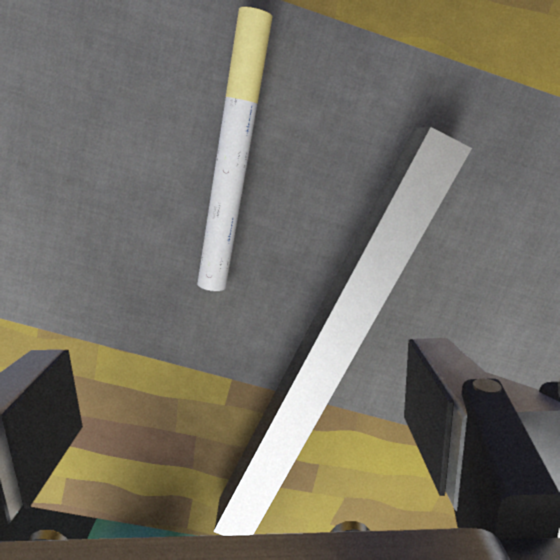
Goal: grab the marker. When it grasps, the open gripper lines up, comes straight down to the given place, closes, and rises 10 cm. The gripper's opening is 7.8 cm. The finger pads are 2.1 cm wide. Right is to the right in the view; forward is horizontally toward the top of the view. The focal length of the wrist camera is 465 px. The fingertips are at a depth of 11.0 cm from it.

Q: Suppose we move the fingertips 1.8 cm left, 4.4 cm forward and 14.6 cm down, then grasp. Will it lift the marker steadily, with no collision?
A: No.

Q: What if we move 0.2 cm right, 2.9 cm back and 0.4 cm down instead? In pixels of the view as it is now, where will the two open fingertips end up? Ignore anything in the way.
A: [104, 477] and [400, 468]

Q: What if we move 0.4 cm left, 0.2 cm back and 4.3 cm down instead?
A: [118, 325] and [357, 318]
